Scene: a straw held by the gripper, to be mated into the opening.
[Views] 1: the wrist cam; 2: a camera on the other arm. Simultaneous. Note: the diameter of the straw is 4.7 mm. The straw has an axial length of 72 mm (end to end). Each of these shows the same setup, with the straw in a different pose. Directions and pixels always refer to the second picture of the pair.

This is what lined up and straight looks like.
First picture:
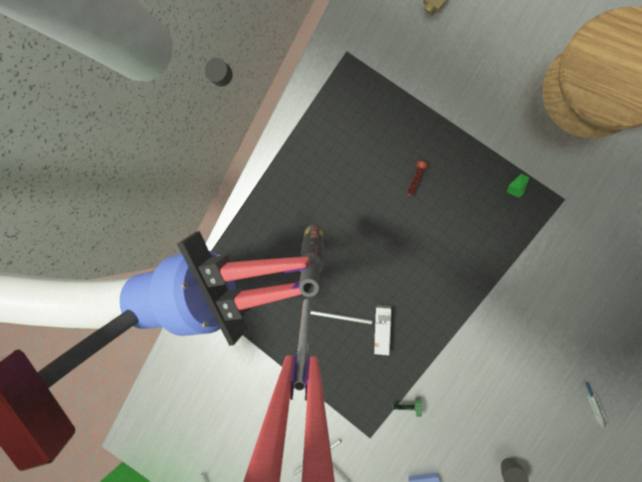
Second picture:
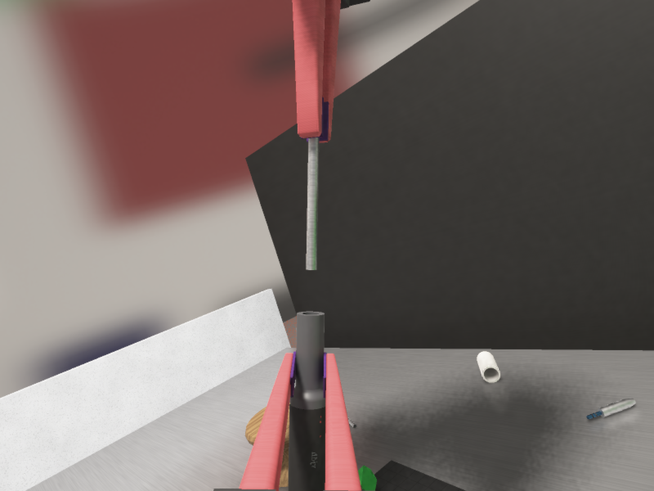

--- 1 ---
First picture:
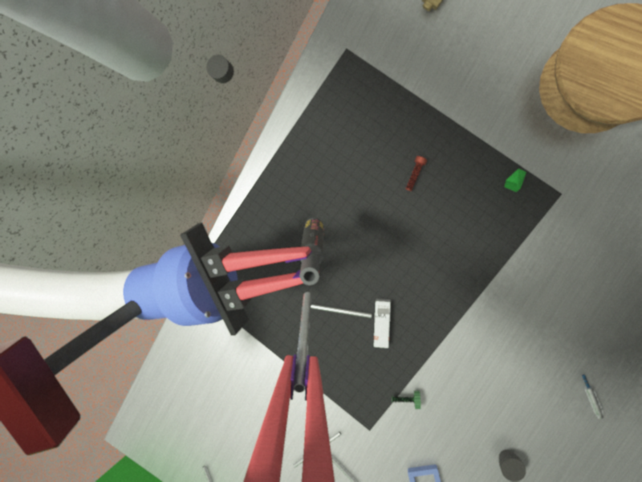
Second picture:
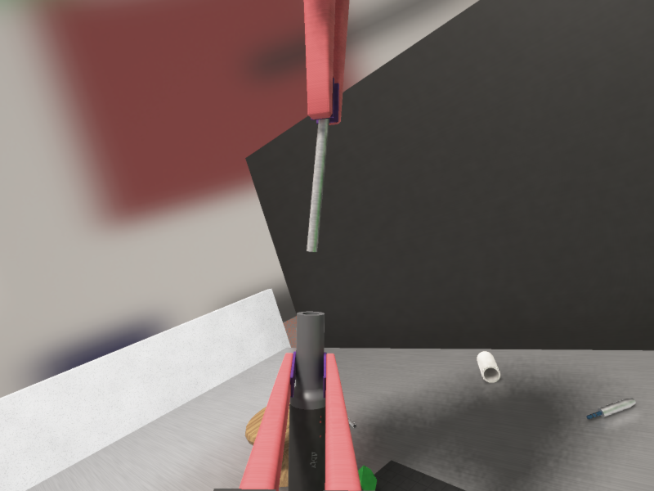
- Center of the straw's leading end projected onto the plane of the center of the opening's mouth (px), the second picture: [310, 313]
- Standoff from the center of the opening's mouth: 26.8 mm

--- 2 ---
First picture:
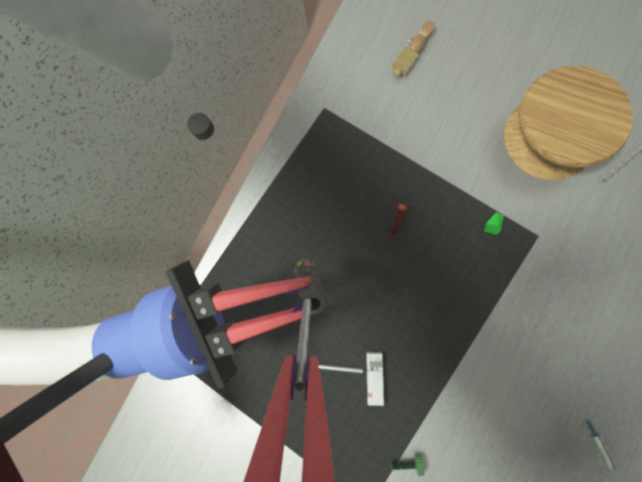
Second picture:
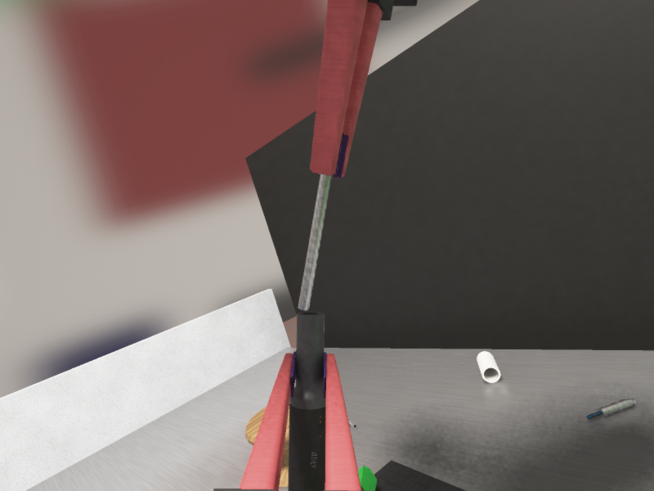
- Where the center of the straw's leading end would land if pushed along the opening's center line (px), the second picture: [303, 314]
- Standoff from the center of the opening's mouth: 2.5 mm
